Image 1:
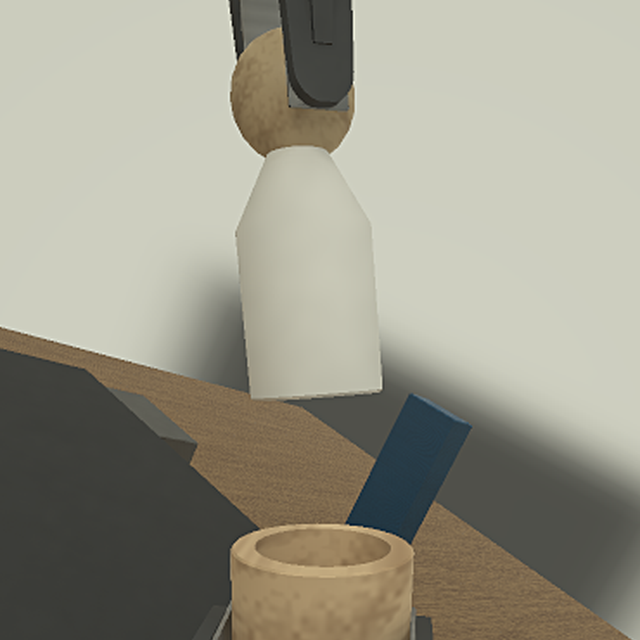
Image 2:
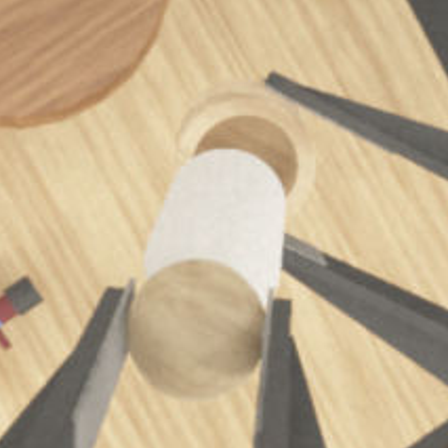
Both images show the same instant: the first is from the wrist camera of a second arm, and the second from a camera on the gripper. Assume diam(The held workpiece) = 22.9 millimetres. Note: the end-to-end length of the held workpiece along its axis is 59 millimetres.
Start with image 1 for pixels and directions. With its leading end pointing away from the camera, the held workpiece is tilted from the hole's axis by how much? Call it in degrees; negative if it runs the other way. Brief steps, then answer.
If it were straight, the held workpiece would be seen about 85° from end-on
It's seen about 89° from end-on
Its rear end leans 89 - 85 = 4° away from the camera, so its leading end points towards the camera
Answer: -4
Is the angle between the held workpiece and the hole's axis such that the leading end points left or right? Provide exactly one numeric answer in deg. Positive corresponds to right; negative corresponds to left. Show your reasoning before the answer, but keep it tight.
Leading end at (317,396)
30 mm back along its center line: (302,217)
If it were straight, that would be at (320,215)
The difference has a component of 18.2 px left
At about 6.0 px/mm, that's 18.2 / 6.0 = 3.0 mm
Its rear end leans asin(3.0 / 30) = 6° that way, so its leading end points right
Answer: 6
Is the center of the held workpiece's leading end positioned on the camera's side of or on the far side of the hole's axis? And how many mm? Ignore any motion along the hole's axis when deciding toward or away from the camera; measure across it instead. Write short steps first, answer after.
Image 1: leading end at (317,396), hole at (323,546)
Image 2: leading end at (227,203), hole at (245,167)
Let g be the gap along the axis, d the offset away from image 1's camera, and s the offset to the right in image 1
s ≈ -1.6 mm
In image 1 it looks 25.9 mm out along the axis: 0.96 g + 0.28 d = 25.9
In image 2 it looks -4.3 mm across the axis (right is positive): -0.88 d + 0.48 s = -4.3
Solving: g = 25.8 mm, d = 4.0 mm
Answer: far side, 4.0 mm
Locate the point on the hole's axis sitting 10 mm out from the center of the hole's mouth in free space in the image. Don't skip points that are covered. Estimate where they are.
(324,490)
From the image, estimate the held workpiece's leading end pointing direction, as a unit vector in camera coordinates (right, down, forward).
[0.07, 0.99, 0.14]
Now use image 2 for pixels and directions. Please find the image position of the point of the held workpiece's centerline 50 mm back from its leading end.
(195,333)
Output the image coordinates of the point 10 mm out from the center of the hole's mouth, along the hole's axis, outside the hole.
(246,180)
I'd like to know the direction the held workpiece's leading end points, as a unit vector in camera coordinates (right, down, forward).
[0.07, -0.30, 0.95]
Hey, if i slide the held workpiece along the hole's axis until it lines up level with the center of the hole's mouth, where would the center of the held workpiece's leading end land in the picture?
(225,166)
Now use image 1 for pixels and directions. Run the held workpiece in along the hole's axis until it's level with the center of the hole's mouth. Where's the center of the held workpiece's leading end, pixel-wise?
(314,539)
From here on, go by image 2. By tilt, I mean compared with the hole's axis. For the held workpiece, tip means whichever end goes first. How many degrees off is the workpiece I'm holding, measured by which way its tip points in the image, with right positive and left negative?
6°
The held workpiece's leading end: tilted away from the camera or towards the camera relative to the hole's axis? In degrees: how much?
towards, 3°
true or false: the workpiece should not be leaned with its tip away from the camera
false
